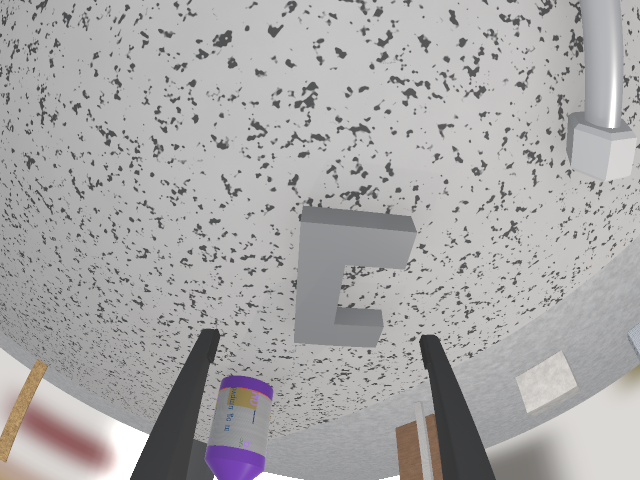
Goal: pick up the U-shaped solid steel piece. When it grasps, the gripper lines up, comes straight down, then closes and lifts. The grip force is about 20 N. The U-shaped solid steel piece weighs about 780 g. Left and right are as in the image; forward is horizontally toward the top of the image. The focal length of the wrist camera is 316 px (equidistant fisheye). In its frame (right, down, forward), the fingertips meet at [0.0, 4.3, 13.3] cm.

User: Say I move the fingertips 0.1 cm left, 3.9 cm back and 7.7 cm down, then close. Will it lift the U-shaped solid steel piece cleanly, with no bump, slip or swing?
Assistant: Yes.
